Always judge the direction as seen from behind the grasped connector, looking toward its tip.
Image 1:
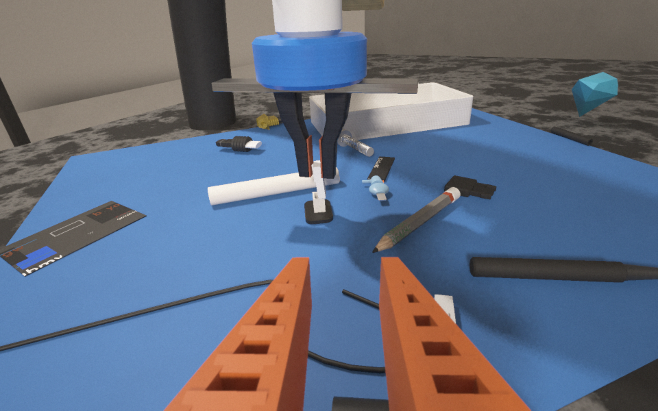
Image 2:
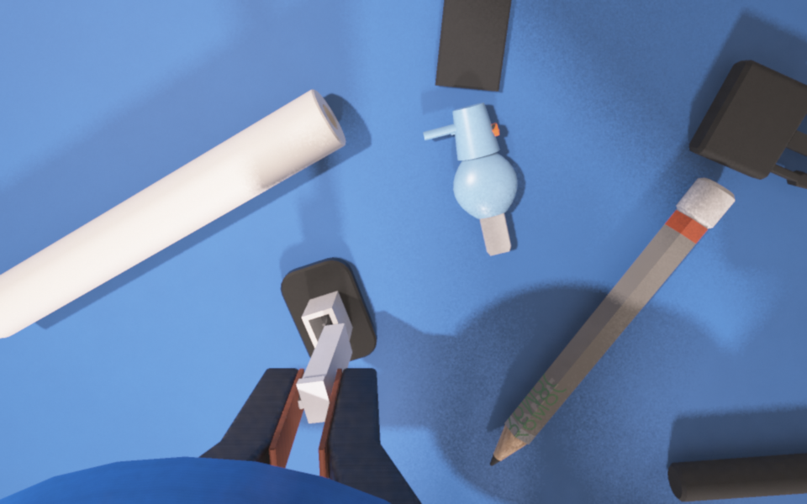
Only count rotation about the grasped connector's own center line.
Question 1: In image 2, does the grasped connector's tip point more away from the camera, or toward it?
away

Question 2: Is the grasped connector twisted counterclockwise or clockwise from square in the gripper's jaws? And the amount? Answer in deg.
11.1° counterclockwise

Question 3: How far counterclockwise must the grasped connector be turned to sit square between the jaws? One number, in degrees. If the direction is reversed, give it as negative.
-11.1
